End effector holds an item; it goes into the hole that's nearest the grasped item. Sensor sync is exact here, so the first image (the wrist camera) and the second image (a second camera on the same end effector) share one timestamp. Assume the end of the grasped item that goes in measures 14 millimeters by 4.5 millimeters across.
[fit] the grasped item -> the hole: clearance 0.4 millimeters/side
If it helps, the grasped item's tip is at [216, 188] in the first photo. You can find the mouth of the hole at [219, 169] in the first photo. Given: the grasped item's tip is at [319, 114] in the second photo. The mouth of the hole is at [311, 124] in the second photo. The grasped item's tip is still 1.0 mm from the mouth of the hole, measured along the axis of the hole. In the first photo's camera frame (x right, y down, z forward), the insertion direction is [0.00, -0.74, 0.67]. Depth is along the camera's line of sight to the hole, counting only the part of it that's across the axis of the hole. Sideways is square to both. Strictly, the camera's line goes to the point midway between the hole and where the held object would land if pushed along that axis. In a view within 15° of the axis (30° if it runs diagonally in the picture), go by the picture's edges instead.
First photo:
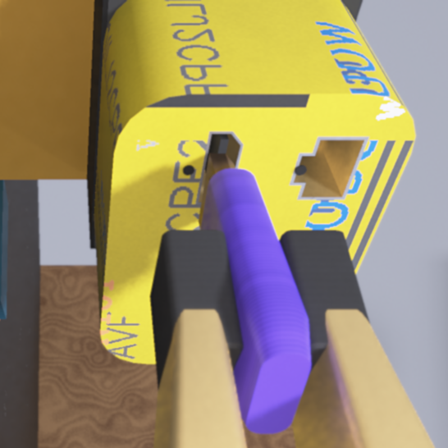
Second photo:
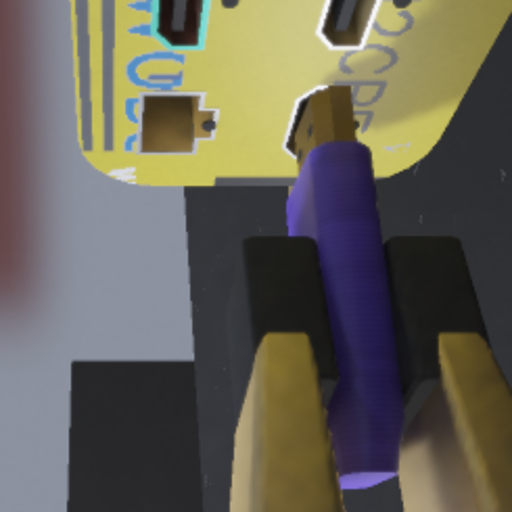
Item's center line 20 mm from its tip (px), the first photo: [236, 258]
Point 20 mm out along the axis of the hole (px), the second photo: [327, 253]
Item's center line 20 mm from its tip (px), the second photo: [333, 255]
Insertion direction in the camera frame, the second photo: [0.00, -0.90, 0.43]
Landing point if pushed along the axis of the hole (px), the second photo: [318, 108]
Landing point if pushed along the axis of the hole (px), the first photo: [215, 184]
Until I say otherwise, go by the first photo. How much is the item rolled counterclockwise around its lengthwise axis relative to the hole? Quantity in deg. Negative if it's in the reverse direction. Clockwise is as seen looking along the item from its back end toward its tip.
0
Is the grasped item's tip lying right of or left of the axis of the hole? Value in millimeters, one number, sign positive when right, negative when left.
-1
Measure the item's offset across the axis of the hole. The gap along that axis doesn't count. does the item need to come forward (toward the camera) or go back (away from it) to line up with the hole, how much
forward, 3 mm
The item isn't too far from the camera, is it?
Yes, it is.
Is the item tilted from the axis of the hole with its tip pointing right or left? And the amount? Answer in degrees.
2 degrees left
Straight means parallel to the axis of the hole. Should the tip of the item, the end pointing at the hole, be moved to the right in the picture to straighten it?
Yes
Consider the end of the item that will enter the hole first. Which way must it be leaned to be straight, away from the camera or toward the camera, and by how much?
Toward the camera, 7°
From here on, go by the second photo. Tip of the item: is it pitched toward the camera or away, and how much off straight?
Toward, 7°
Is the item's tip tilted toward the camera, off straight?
Yes.
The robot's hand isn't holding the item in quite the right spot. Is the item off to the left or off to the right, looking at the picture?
It's off to the right.
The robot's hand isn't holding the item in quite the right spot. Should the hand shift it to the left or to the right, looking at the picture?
It should shift it to the left.
